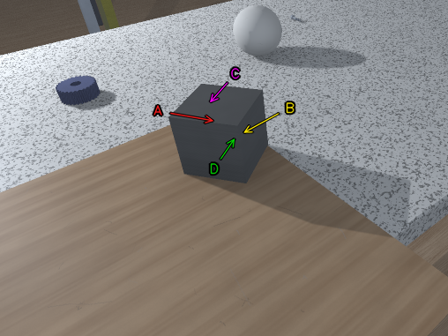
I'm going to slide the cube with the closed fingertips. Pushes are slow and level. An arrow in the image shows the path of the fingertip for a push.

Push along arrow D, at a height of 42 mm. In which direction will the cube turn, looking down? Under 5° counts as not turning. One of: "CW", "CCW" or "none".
CCW
